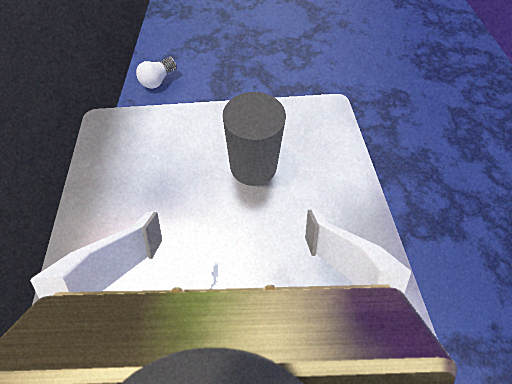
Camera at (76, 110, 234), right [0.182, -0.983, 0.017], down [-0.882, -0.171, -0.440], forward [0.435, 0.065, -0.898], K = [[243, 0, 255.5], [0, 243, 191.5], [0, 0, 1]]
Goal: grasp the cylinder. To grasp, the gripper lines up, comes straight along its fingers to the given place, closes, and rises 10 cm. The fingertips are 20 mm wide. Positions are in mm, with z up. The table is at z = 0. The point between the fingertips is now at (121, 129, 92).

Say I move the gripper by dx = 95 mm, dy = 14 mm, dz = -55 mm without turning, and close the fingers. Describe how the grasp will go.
It's held firmly, and lifts cleanly.

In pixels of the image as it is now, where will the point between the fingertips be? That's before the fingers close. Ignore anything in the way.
(244, 150)

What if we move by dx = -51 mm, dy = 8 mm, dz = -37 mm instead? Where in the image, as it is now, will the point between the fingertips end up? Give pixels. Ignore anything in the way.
(208, 314)

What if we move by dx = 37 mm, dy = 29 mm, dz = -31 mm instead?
(211, 187)

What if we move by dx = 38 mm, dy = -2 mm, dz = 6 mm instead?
(248, 167)

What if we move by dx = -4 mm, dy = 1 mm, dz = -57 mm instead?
(236, 252)

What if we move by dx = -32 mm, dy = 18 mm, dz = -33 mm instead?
(200, 279)

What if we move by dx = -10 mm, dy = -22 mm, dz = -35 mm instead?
(264, 259)

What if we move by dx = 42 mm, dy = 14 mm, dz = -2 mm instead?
(227, 166)

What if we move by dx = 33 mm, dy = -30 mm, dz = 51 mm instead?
(303, 136)
